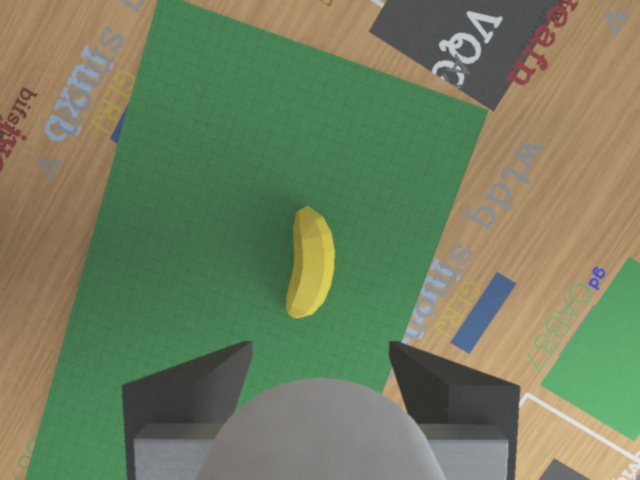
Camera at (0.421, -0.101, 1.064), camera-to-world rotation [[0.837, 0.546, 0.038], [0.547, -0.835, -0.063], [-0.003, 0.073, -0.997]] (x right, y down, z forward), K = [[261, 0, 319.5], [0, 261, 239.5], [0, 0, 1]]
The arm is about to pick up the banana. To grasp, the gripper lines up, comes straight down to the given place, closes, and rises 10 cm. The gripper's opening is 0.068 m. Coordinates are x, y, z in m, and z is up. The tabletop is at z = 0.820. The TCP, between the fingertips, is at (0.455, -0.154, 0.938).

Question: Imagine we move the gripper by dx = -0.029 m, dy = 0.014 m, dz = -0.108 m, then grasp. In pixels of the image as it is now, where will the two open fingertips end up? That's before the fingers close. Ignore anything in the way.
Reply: (264, 260) and (339, 260)

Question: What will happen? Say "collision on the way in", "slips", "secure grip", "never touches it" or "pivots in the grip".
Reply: secure grip

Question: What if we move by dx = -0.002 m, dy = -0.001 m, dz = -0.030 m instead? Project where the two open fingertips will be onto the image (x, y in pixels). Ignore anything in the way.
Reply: (260, 324) and (372, 324)

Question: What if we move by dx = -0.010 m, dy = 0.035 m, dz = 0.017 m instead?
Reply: (265, 288) and (425, 288)

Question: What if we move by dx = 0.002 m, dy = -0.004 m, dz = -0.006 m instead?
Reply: (255, 350) and (385, 350)

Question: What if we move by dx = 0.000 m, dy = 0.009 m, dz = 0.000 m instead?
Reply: (262, 333) and (399, 333)
